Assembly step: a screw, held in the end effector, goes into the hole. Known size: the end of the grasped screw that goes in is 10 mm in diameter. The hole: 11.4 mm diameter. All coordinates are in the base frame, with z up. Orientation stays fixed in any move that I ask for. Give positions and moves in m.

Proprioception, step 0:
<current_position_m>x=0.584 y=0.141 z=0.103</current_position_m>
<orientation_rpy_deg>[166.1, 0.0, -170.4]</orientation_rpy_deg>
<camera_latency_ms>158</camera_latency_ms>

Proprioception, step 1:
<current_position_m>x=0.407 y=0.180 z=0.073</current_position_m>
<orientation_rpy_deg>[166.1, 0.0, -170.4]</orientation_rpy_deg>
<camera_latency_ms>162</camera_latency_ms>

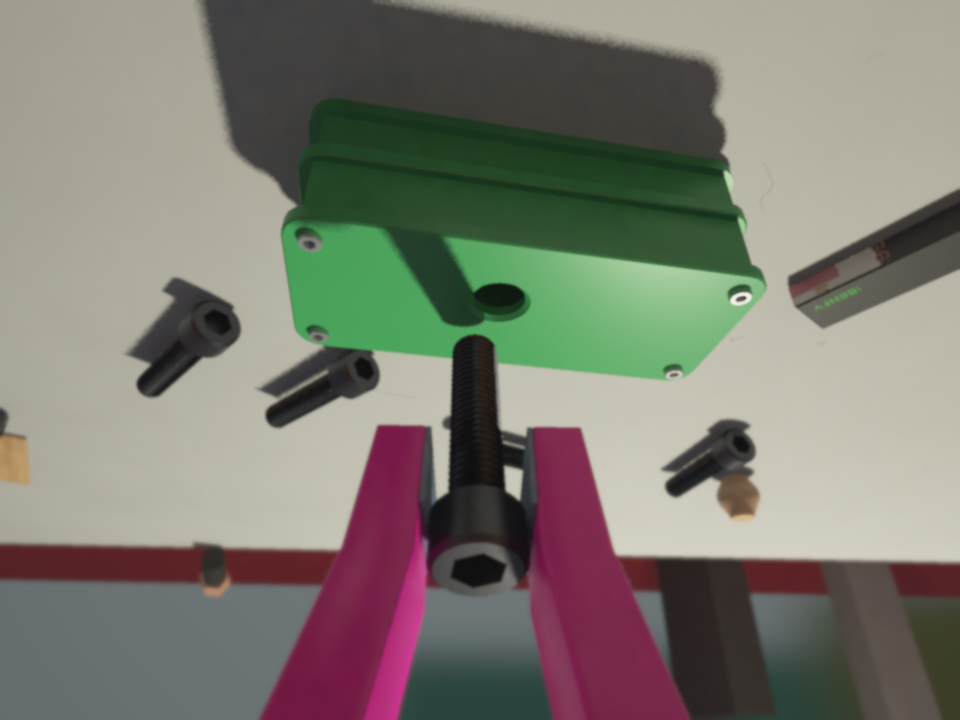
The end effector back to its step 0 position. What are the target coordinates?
x=0.584 y=0.141 z=0.103
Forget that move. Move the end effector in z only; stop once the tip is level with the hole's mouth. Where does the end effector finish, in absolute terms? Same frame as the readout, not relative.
x=0.407 y=0.180 z=0.067
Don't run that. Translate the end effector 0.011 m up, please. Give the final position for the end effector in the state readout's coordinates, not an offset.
x=0.407 y=0.180 z=0.084
